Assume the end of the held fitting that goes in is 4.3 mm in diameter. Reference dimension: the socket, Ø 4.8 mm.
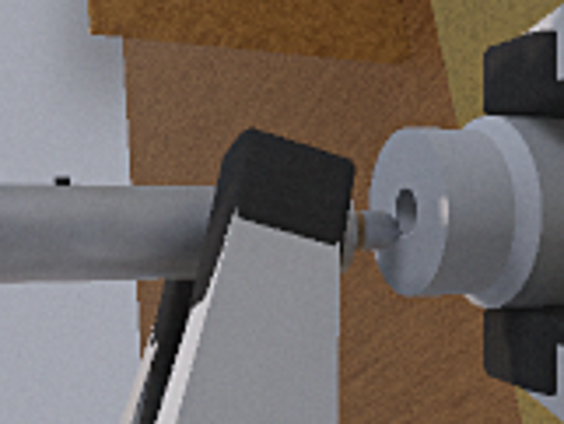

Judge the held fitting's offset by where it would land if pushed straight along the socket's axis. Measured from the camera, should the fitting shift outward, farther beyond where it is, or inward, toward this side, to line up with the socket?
Inward
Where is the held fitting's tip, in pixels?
(394, 230)
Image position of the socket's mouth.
(405, 212)
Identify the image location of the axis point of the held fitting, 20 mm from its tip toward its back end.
(209, 231)
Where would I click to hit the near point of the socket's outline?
(416, 211)
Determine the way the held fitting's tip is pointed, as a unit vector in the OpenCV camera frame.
[0.94, 0.00, 0.35]
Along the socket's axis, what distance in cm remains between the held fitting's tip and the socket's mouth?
0.0 cm
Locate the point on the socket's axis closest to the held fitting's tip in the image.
(403, 212)
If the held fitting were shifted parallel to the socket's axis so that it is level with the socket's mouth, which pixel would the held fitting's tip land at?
(395, 230)
